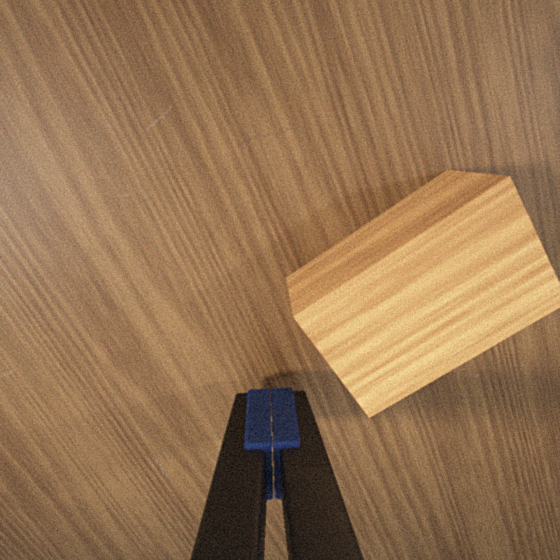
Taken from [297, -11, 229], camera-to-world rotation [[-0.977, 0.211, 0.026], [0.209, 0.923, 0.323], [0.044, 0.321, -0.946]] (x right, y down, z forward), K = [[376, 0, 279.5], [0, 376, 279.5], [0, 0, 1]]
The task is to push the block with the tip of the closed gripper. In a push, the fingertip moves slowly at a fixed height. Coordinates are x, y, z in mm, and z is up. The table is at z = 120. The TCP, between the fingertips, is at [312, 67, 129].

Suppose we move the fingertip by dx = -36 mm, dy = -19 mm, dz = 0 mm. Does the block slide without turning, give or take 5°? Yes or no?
No
